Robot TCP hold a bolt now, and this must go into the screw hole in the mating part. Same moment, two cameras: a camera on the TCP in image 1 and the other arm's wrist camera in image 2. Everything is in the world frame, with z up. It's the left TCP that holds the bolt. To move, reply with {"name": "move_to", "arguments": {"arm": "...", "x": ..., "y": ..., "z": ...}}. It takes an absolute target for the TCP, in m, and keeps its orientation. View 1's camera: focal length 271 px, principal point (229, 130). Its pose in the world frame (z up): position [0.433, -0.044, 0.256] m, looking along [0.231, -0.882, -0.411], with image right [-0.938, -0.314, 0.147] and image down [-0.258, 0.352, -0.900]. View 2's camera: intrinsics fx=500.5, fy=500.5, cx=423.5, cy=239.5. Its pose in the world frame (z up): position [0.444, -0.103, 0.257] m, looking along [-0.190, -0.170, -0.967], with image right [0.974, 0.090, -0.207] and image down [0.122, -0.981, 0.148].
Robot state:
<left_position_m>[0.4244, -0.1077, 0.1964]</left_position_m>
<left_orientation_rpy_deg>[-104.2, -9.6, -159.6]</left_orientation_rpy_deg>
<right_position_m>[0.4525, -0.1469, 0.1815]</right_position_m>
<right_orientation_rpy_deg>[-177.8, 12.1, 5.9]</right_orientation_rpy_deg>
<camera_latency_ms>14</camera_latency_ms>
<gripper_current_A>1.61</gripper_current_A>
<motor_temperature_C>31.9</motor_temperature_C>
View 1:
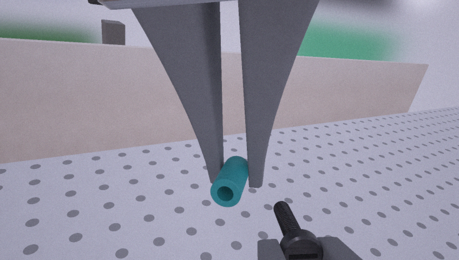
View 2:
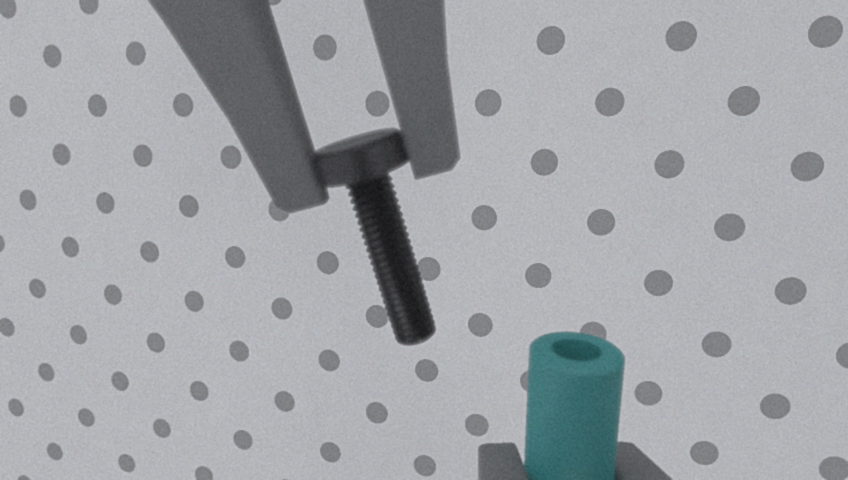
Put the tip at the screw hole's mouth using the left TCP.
{"name": "move_to", "arguments": {"arm": "left", "x": 0.4459, "y": -0.1067, "z": 0.1952}}
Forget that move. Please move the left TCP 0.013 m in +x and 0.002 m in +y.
{"name": "move_to", "arguments": {"arm": "left", "x": 0.4374, "y": -0.1057, "z": 0.1964}}
